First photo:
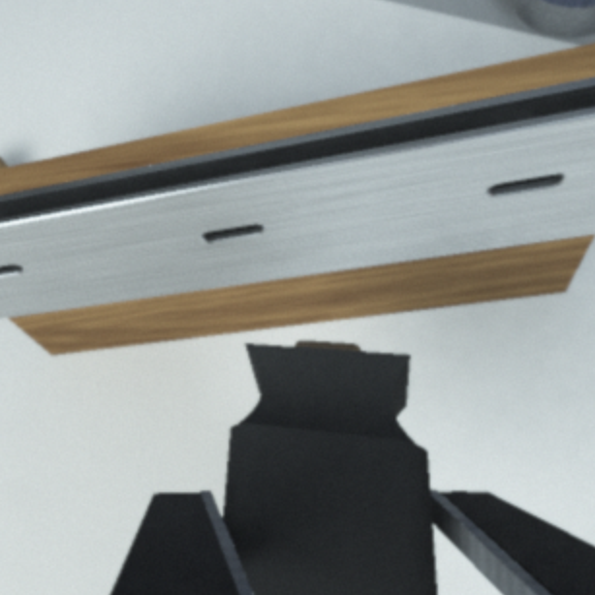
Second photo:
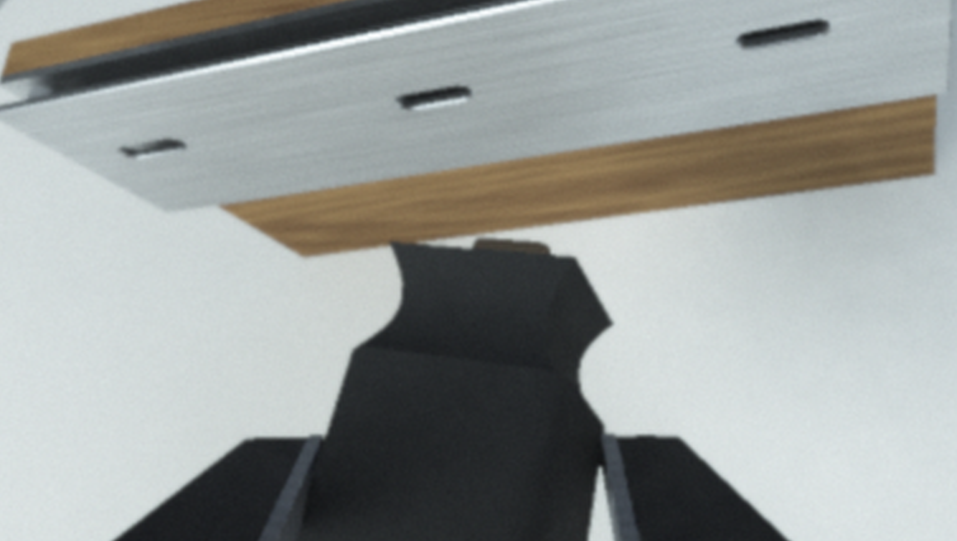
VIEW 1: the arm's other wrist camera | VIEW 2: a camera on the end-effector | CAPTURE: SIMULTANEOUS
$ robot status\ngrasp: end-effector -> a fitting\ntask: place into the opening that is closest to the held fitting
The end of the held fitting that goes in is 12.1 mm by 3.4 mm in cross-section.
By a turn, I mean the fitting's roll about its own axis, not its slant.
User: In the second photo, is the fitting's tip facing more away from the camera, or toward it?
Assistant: Away

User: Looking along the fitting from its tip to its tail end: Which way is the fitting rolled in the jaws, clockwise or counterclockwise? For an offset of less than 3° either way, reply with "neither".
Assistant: Clockwise
